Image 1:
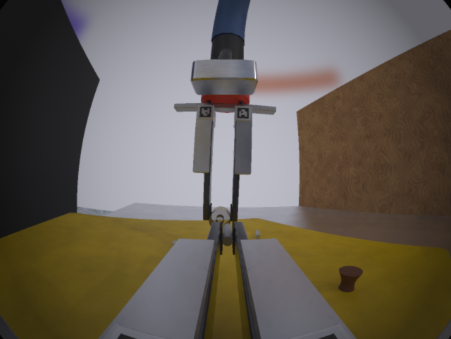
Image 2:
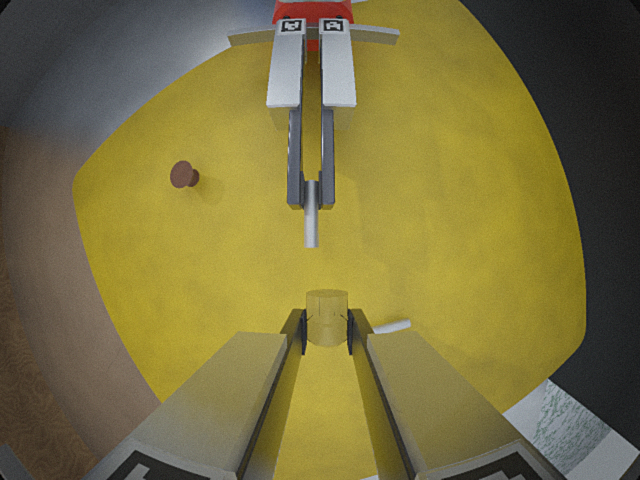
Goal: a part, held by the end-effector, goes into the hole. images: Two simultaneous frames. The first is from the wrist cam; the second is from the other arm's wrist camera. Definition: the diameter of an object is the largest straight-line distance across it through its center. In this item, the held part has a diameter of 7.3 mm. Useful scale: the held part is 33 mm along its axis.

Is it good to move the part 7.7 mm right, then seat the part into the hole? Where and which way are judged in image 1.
Not yet. That move goes the wrong way. Shift the part 7.7 mm left. Then push it straight in.
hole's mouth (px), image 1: [219, 220]
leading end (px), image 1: [227, 227]
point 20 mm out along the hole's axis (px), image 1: [218, 226]
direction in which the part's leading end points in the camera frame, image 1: [0.01, 0.03, 1.00]
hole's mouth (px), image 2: [327, 292]
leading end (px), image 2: [311, 247]
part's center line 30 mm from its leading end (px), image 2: [311, 188]
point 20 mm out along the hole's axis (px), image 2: [326, 253]
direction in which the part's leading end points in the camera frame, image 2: [0.00, 1.00, 0.00]
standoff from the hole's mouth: 22.9 mm
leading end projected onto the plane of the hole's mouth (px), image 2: [311, 293]
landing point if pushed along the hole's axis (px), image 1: [227, 220]

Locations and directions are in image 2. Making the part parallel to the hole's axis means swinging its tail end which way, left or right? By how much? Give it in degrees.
0°
